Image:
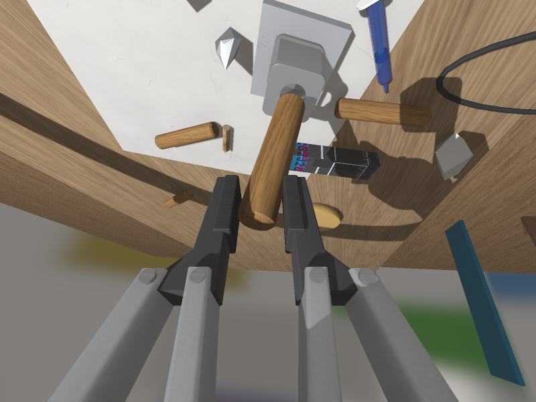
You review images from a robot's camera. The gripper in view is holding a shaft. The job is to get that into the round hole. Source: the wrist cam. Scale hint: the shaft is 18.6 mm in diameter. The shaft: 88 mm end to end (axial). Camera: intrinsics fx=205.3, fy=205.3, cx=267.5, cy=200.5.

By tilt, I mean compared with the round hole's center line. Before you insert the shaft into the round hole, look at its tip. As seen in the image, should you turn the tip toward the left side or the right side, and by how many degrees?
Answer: The left side, 9 degrees
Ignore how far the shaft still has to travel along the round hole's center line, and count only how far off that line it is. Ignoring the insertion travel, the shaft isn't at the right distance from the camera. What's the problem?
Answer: It's too close to the camera.
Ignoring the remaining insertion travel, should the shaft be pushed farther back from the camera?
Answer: Yes.
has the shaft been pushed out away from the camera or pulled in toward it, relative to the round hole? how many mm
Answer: pulled in toward the camera, 7.4 mm
